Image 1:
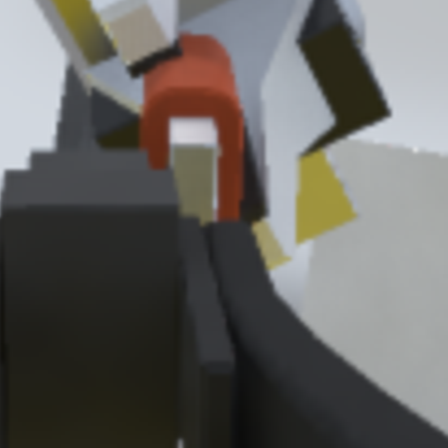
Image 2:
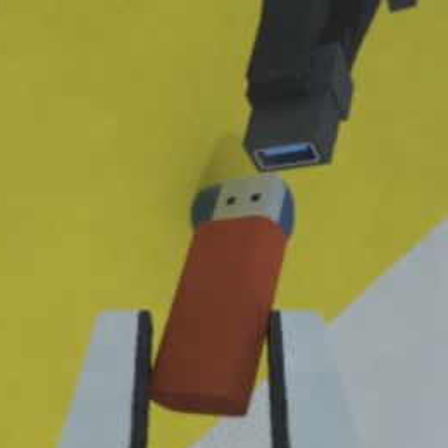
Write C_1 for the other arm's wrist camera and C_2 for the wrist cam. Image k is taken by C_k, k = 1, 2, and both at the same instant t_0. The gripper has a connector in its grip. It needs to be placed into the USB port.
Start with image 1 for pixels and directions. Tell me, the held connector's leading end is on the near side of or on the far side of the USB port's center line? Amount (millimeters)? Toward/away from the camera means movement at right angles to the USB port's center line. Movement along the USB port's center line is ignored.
Far side, 1 mm
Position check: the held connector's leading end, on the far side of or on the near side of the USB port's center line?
Far side
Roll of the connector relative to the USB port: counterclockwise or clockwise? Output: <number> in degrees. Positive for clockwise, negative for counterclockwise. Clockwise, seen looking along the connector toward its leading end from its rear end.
-2
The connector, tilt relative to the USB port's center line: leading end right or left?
Left
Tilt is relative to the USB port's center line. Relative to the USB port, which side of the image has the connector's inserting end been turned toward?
Left
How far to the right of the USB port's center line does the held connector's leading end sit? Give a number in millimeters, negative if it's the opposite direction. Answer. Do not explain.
9
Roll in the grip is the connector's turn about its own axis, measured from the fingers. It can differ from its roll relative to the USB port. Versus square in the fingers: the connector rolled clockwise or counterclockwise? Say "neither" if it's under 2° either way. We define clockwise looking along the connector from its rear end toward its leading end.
Counterclockwise
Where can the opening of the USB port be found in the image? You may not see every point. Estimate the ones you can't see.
(89, 248)
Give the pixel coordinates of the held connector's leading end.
(192, 207)
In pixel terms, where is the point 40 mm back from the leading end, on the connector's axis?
(187, 116)
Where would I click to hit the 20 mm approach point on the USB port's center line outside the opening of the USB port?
(88, 189)
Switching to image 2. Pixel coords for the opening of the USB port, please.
(286, 155)
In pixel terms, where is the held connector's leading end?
(254, 183)
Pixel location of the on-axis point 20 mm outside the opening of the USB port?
(268, 234)
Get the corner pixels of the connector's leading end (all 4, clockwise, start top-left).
(222, 180), (277, 171), (286, 186), (232, 194)
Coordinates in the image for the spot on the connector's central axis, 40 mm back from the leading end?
(204, 369)
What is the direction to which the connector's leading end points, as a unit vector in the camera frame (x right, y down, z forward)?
[0.24, -0.89, 0.39]
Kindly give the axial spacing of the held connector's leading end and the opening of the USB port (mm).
14 mm
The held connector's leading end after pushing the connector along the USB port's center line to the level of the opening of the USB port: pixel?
(268, 125)
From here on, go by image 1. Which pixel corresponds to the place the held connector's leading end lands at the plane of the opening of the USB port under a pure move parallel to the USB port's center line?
(203, 251)
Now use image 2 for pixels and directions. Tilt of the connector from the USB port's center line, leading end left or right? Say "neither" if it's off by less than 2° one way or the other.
neither
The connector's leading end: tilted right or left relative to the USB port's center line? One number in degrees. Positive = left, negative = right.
-1
